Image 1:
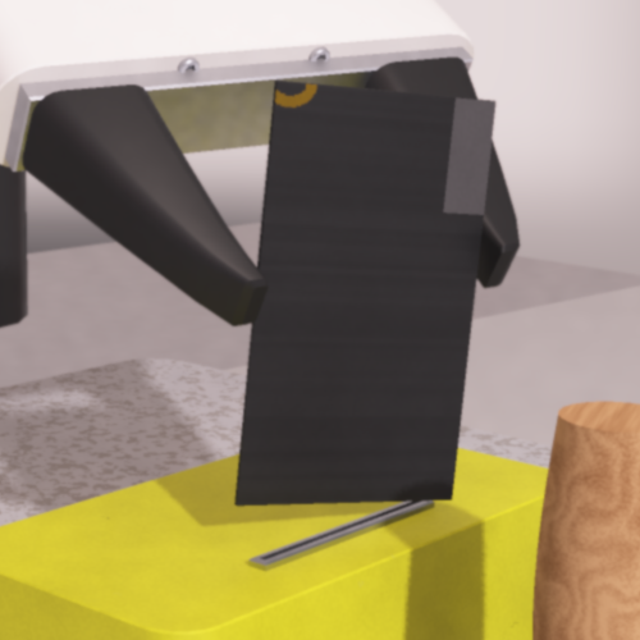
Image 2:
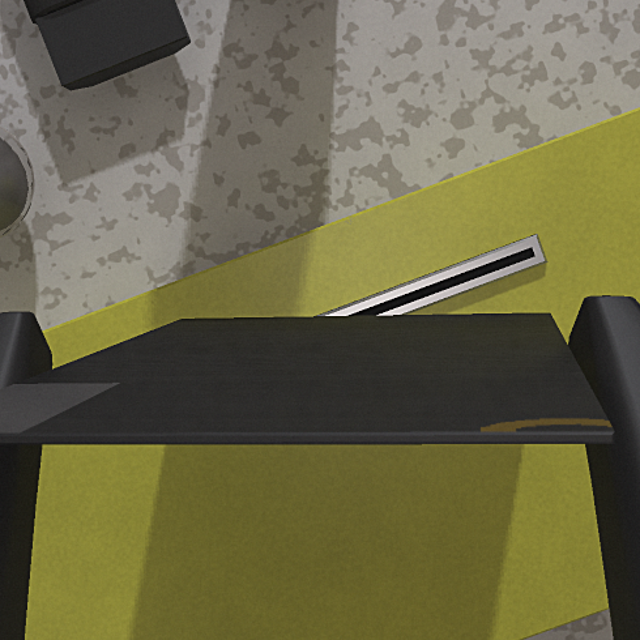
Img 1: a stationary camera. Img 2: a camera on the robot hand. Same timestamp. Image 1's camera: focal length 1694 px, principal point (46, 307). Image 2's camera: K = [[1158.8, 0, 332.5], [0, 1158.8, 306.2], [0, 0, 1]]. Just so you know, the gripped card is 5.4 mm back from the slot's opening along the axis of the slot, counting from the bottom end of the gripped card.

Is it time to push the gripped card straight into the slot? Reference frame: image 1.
Not yet. Tilt the gripped card's tail end 4° to the left and 6° nearer to the camera, pivoting on its tip. Twist it 19° anticlockwise, as seen from its tail end. Then push it straight in.
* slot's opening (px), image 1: (345, 527)
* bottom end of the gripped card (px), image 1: (346, 502)
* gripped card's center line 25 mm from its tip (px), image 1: (358, 385)
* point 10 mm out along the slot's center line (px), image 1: (347, 482)
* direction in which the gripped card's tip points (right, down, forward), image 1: [-0.08, 0.99, 0.12]
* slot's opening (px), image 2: (362, 315)
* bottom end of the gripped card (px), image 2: (362, 318)
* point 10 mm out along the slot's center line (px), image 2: (363, 319)
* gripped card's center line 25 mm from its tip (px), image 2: (340, 338)
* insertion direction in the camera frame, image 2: [0.02, -0.05, 1.00]
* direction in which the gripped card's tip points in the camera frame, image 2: [0.13, -0.09, 0.99]
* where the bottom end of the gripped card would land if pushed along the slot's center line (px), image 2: (362, 316)
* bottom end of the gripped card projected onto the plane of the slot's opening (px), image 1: (345, 527)
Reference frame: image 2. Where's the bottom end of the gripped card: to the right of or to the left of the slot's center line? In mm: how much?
0.1 mm left
